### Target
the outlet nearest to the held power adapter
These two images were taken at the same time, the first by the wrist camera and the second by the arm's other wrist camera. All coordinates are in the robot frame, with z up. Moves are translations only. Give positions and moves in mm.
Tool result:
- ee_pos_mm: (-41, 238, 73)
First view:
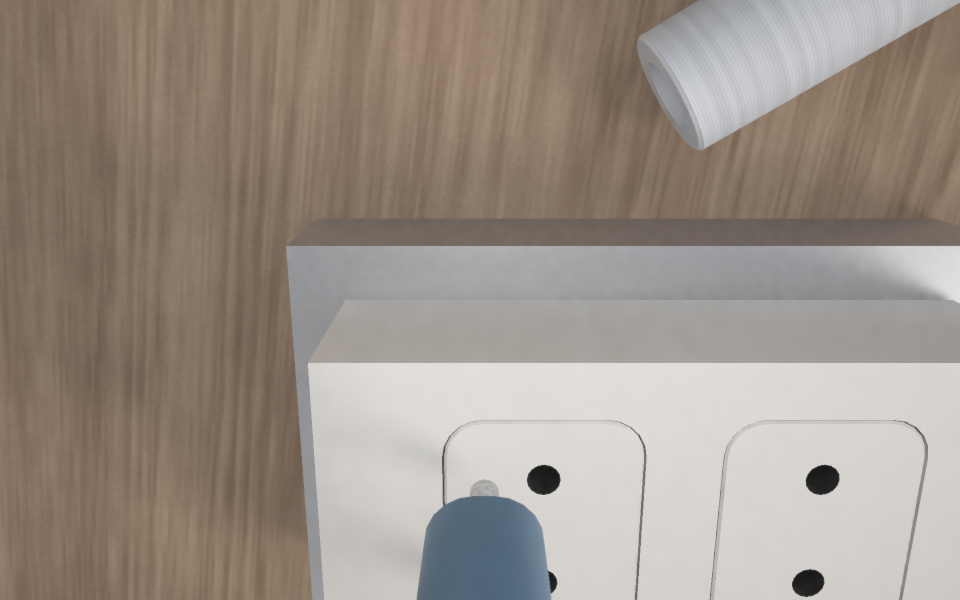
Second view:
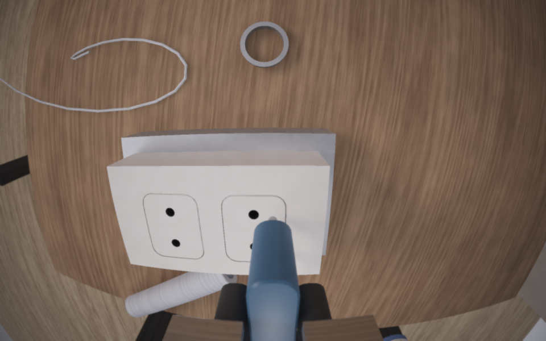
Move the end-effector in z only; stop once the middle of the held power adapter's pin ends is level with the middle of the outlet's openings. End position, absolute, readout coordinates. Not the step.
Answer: (-41, 238, 69)
